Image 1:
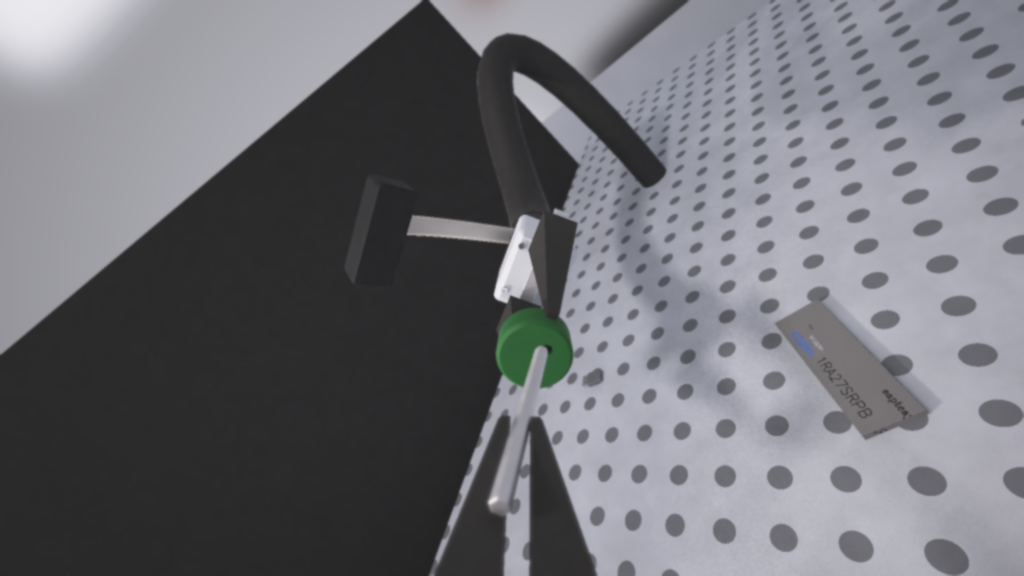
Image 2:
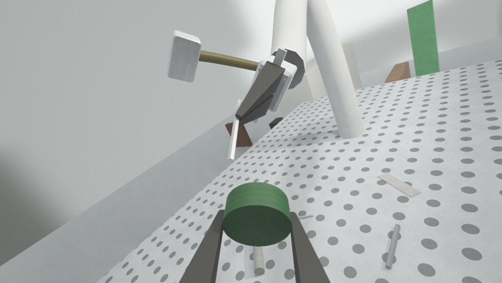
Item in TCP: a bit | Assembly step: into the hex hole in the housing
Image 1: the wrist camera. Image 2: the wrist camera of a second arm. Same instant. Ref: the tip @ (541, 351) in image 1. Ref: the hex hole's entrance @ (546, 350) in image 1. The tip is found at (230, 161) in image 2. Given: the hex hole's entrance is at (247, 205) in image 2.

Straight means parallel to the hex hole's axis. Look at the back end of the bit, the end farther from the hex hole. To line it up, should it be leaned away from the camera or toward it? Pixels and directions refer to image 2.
Away

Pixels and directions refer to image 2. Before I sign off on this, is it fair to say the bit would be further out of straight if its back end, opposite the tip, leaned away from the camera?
No

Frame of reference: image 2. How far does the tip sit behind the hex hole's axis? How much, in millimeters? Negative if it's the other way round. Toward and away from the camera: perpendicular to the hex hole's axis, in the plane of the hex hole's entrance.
-6.6

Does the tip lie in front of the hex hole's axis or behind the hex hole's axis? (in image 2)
in front

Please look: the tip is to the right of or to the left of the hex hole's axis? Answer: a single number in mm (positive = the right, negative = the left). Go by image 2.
-14.1

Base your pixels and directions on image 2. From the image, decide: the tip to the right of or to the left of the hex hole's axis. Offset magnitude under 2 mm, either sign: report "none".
left

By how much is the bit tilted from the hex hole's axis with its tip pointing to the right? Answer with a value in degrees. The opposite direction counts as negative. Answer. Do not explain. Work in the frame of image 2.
+1.3

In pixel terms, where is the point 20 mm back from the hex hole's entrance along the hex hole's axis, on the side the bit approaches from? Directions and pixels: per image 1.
(548, 374)

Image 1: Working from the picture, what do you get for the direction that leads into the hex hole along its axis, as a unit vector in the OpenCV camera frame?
[0.04, -0.34, 0.94]

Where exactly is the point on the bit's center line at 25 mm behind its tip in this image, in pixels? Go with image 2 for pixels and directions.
(234, 136)

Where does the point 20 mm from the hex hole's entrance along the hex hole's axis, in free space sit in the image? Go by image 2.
(249, 180)

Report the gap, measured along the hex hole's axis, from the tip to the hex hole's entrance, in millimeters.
29.1

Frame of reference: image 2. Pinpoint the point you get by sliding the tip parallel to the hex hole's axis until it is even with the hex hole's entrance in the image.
(223, 195)

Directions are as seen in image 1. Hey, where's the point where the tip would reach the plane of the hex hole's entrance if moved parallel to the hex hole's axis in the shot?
(540, 318)
